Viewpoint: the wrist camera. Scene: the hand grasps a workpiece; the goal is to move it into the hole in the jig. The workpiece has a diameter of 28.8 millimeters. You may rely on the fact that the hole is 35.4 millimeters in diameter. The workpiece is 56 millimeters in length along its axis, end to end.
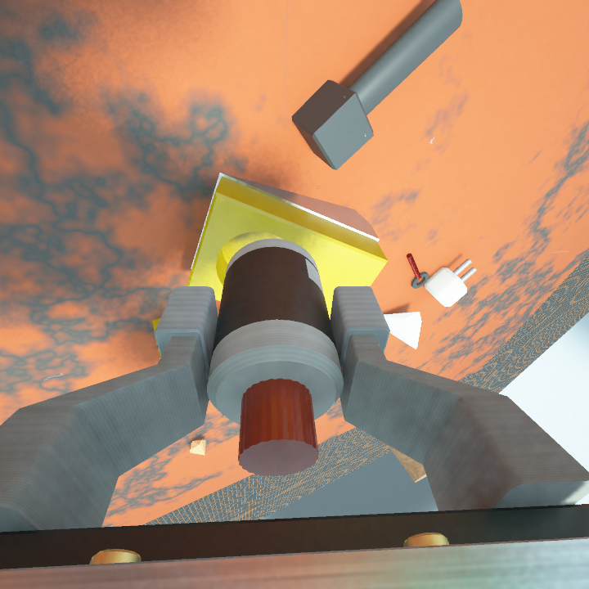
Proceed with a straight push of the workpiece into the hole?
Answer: No. Tilt the workpiece's back end 2° nearer to the camera, pivoting on its leading end. Move the workpiece 5.0 mm to the left and 17.2 mm further from the camera. Then guide it straight in.
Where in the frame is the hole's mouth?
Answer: x=258, y=270
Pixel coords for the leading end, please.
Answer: x=272, y=275
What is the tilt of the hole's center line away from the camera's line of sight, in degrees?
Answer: 32°
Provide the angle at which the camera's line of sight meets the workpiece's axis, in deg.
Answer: 35°
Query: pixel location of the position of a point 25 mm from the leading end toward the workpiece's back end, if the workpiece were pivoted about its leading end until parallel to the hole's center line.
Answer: x=272, y=330
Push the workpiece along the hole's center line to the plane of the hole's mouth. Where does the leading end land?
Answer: x=272, y=233
